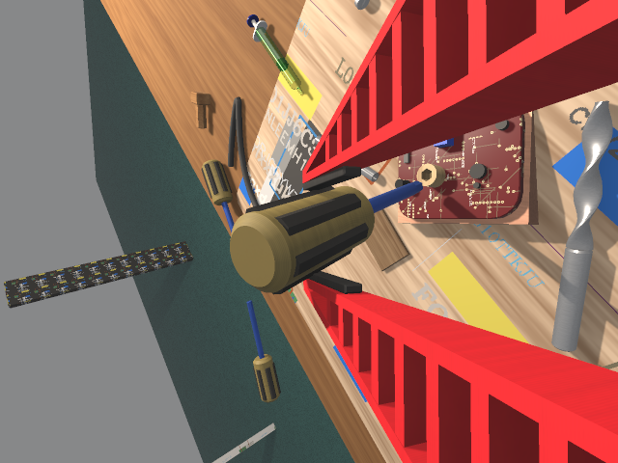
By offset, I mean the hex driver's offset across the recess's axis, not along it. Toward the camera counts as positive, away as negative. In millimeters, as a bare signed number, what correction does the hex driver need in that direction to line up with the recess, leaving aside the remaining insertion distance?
1.2
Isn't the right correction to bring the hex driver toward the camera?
Yes
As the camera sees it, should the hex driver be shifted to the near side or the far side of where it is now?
the near side
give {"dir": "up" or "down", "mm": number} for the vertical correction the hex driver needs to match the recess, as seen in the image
{"dir": "up", "mm": 7.0}
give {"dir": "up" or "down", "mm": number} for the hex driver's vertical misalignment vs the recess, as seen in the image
{"dir": "down", "mm": 7.0}
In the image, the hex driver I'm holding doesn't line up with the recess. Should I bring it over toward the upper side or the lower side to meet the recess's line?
upper
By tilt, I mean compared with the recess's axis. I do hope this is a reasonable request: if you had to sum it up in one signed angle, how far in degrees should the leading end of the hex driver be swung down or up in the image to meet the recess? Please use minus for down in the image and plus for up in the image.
-11°
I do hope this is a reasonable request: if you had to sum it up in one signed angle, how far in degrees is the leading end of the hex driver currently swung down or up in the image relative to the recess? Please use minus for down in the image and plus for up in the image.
+11°
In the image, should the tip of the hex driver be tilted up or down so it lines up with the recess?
down
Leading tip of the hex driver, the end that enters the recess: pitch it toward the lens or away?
Toward the lens
